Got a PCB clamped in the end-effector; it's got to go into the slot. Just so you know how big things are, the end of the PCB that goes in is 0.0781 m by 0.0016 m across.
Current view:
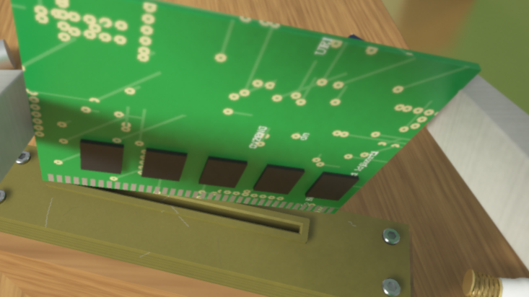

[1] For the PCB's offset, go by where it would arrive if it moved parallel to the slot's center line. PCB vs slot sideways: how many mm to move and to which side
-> 6.8 mm, left

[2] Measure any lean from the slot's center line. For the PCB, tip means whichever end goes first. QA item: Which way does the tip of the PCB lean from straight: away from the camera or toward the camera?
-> The tip leans 5° away from the camera.

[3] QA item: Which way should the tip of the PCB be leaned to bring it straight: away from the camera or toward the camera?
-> The tip should be leaned 5° toward the camera.

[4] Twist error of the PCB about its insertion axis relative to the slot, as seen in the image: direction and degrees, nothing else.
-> counterclockwise 13°

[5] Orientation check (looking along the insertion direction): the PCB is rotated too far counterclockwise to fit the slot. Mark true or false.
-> True

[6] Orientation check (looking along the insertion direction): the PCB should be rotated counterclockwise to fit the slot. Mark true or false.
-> False

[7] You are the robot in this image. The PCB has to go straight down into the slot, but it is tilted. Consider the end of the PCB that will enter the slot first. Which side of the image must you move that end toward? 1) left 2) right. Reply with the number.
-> 2

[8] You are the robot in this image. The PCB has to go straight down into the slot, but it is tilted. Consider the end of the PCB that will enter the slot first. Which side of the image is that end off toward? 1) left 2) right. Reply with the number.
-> 1

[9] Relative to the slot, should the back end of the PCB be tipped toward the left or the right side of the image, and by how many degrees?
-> Toward the left side, 13 degrees

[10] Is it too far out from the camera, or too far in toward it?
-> Too far in toward the camera, 10.0 mm.

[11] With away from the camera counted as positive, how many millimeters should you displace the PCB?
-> 10.0 mm

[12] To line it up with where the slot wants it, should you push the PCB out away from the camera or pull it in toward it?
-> Push out
